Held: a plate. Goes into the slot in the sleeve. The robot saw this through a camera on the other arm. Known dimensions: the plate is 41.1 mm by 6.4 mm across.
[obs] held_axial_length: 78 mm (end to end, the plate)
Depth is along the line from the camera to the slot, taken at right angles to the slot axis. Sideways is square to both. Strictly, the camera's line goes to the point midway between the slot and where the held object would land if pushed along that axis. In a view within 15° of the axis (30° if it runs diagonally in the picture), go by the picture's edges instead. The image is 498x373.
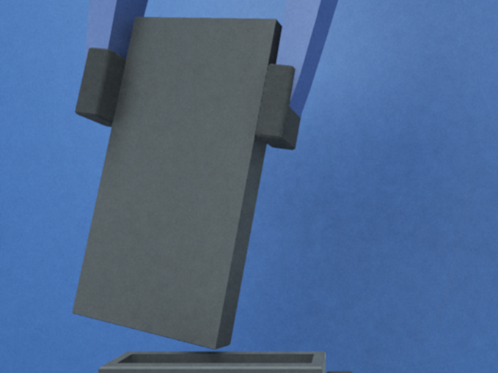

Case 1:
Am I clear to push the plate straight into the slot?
Not yet. Swing the plate's rear end 10° to the left, pivoting on its leading end. Roll it 16° anticlockwise, as seen from its rear end. Shift the plate 15.1 mm to the right and 16.0 mm nearer to the camera. Then guide it straight in.
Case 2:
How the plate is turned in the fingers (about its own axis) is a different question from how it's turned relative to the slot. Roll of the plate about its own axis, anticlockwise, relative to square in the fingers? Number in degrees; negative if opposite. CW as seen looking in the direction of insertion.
-6
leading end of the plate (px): (149, 329)
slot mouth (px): (218, 358)
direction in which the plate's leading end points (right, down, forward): [-0.16, 0.98, -0.08]
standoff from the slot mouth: 4.2 mm
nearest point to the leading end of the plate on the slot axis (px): (218, 339)
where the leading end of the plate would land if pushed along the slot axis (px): (148, 346)
